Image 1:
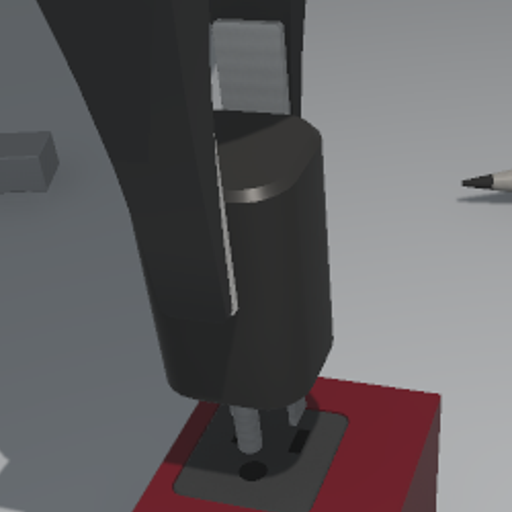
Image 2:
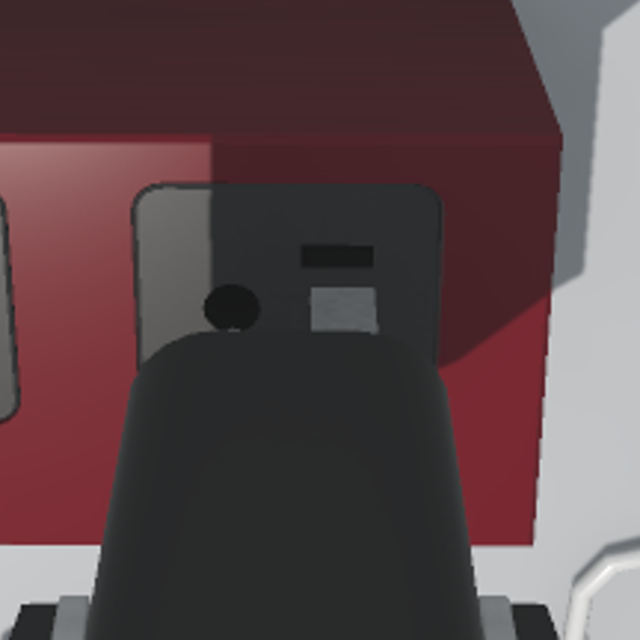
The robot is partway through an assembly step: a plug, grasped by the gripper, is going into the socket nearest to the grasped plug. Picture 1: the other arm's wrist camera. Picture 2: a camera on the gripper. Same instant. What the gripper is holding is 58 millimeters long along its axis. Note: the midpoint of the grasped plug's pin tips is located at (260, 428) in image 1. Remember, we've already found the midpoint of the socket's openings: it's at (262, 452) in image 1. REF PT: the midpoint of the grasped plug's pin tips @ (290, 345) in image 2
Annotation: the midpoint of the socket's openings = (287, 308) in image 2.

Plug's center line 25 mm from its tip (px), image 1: (246, 324)
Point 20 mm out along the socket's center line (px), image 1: (252, 374)
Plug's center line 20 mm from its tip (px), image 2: (288, 483)
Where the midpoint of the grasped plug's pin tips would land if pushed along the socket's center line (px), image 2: (290, 309)
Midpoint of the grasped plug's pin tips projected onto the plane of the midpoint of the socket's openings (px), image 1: (263, 451)
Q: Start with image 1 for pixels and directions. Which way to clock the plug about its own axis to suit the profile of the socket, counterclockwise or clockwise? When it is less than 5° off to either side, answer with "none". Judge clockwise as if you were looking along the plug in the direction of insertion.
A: none
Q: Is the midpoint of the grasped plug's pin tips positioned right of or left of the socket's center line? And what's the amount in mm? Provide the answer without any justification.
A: 0 mm
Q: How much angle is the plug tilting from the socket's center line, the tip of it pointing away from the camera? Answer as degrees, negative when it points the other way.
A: 0
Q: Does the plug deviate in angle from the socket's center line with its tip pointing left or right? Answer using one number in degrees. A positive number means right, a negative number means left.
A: 0
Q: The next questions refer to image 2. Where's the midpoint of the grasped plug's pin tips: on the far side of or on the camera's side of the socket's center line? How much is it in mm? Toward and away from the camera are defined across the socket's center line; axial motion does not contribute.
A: 0 mm
